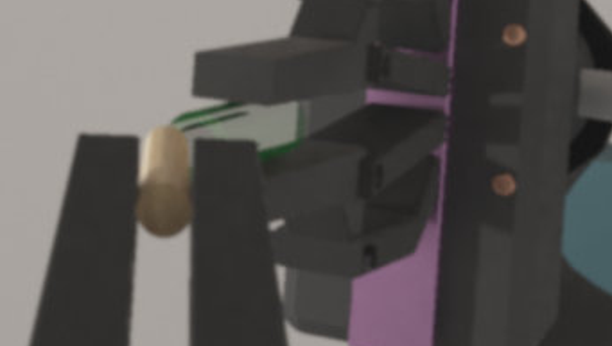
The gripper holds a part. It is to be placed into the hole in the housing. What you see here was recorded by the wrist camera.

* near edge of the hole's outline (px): (216, 140)
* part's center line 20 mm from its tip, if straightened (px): (102, 165)
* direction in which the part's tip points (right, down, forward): [0.02, 0.01, 1.00]
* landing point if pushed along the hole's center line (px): (196, 138)
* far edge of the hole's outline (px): (176, 152)
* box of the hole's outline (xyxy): [175, 123, 217, 169]
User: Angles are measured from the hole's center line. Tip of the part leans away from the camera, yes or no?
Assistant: Yes
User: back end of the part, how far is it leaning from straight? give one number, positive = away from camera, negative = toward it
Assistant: -22.1°
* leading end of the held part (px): (166, 146)
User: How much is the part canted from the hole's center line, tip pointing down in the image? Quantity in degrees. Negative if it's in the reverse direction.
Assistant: -8.8
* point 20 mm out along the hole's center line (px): (138, 164)
